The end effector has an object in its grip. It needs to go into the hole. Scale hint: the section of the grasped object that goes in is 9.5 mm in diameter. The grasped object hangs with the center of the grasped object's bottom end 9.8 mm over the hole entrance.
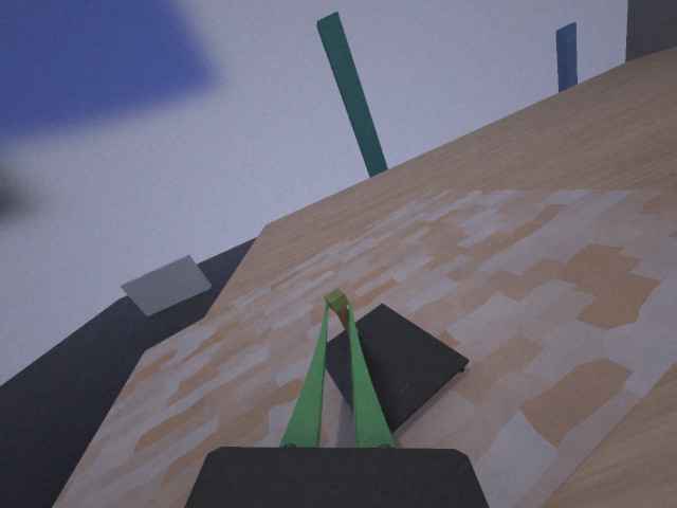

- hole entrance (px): (357, 341)
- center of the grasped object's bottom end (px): (353, 333)
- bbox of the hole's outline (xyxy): [351, 337, 362, 346]
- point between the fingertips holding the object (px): (338, 304)
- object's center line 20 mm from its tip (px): (343, 314)
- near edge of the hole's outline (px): (359, 345)
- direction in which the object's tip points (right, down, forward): [0.39, 0.84, 0.37]
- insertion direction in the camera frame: [0.39, 0.84, 0.37]
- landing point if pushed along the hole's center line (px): (357, 341)
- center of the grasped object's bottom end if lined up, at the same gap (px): (353, 333)
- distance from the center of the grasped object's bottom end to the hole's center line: 0.0 mm
